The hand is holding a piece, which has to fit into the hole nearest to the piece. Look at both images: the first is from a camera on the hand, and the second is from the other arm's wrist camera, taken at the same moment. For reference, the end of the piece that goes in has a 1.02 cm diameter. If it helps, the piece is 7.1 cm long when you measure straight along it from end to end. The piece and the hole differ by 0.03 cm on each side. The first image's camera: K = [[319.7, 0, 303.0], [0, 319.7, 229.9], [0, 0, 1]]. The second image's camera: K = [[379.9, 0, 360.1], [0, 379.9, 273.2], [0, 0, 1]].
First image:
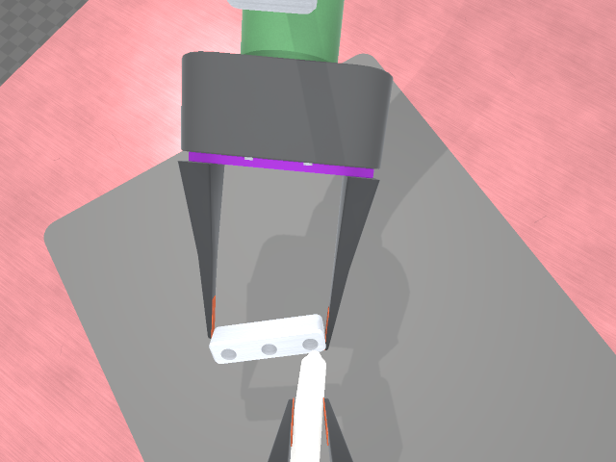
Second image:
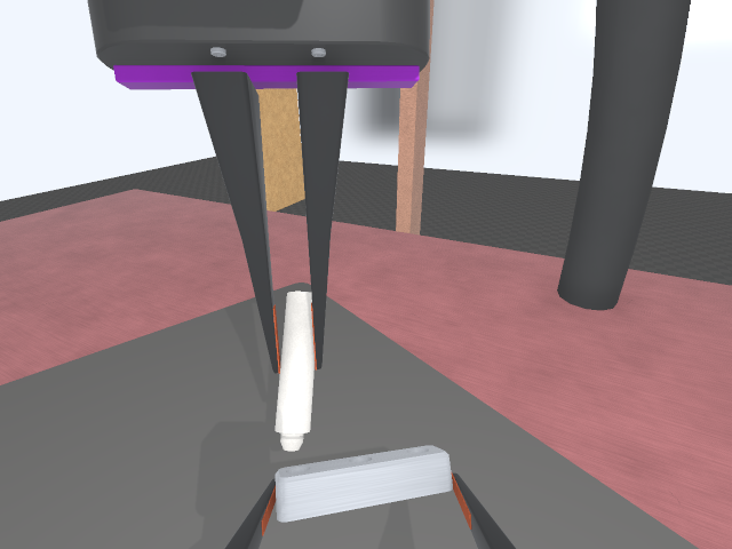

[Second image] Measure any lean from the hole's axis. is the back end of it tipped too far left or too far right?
right
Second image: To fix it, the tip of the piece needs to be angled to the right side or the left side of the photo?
It needs to be angled to the right side.
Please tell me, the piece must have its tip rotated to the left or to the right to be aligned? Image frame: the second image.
To the right.
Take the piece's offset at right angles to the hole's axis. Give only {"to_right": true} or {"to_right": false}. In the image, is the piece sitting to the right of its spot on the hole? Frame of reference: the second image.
{"to_right": false}
